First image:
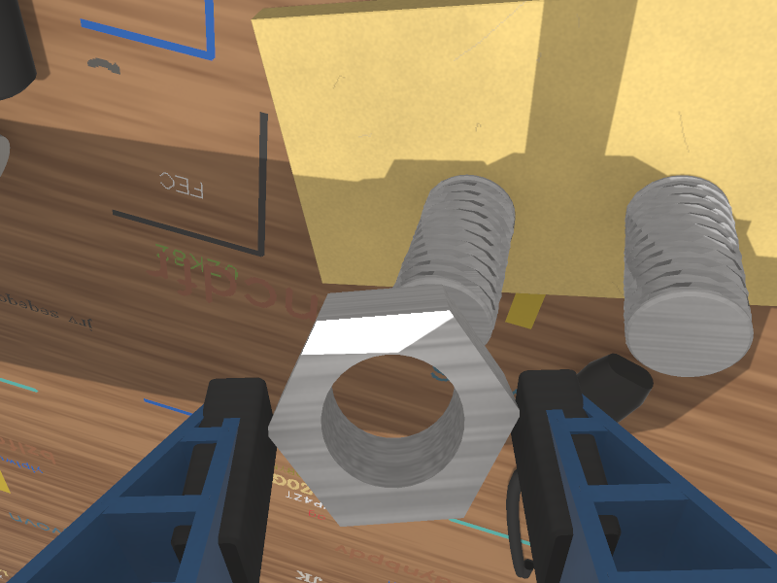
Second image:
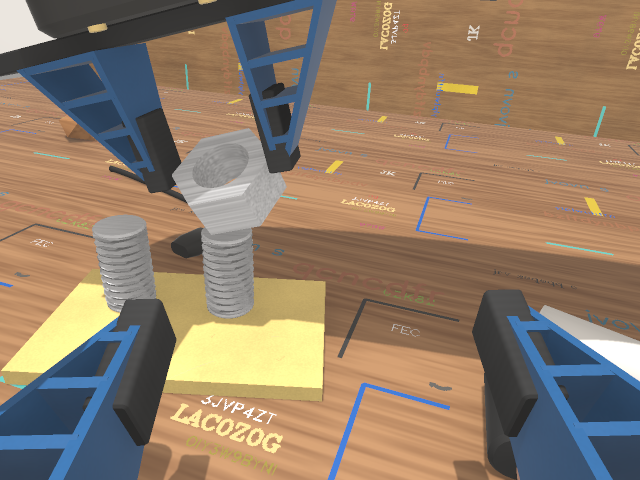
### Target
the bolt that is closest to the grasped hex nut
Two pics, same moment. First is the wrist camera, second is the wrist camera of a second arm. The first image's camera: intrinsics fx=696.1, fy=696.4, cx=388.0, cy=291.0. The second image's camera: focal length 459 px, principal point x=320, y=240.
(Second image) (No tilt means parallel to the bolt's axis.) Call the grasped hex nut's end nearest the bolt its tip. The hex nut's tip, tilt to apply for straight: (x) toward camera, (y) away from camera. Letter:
x
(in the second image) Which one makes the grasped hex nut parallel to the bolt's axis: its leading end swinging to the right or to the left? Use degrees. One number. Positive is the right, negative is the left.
-21
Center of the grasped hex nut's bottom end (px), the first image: x=393, y=381
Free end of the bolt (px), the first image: x=438, y=322
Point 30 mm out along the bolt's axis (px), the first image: x=399, y=460
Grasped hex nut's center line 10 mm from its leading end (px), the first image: x=392, y=404
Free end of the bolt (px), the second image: x=226, y=230
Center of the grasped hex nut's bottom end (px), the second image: x=239, y=196
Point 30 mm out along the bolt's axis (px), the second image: x=222, y=154
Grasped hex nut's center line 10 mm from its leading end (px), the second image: x=228, y=178
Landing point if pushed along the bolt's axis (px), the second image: x=240, y=229
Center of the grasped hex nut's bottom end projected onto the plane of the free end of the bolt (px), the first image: x=411, y=324
